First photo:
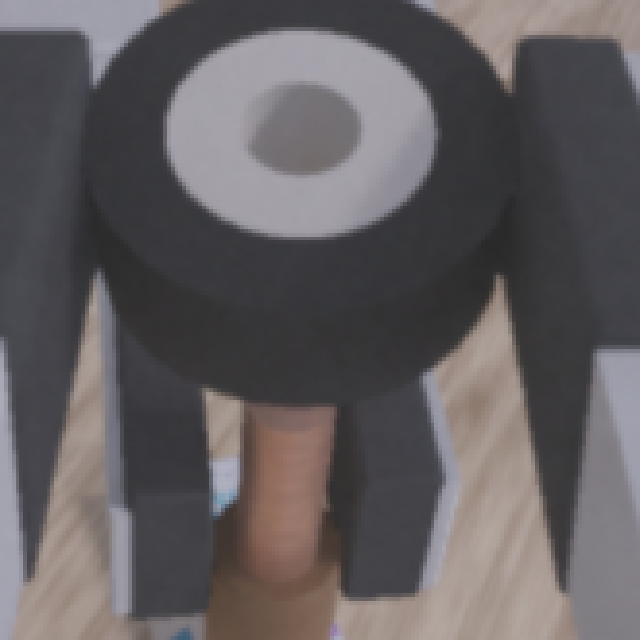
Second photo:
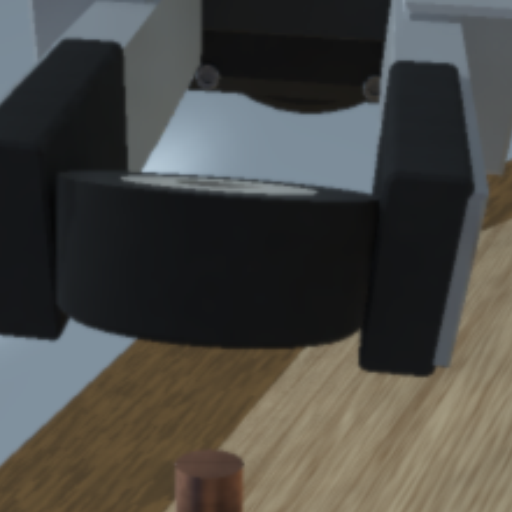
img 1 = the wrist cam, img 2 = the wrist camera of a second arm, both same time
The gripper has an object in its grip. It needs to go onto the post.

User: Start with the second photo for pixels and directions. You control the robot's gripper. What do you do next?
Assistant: Tilt the object's tail end 4 degrees to the left and 5 degrees toward the viewer, pivoting on its leading end. Shift the object 0.0022 m away from the viewer. Then guide it straight on.
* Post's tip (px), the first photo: (290, 393)
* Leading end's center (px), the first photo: (299, 234)
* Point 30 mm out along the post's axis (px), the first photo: (312, 161)
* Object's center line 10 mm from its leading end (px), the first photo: (300, 159)
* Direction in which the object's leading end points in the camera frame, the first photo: [0.01, 0.70, 0.72]
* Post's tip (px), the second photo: (209, 463)
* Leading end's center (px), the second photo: (210, 316)
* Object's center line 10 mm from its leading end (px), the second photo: (216, 222)
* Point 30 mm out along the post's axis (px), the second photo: (209, 211)
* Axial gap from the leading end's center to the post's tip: 0.0191 m
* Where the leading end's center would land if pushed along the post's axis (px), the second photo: (210, 470)
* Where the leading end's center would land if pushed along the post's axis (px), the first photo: (286, 374)

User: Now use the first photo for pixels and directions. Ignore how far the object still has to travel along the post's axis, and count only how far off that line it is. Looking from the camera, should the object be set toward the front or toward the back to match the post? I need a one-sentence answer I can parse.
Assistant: It should be set toward the front.

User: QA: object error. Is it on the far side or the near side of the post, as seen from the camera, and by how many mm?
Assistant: Far side, 2.1 mm

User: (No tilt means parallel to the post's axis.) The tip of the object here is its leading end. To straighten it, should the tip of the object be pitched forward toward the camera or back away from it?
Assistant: The tip should be pitched forward toward the camera.

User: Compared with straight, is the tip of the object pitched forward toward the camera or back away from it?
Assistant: The tip is pitched back away from the camera.
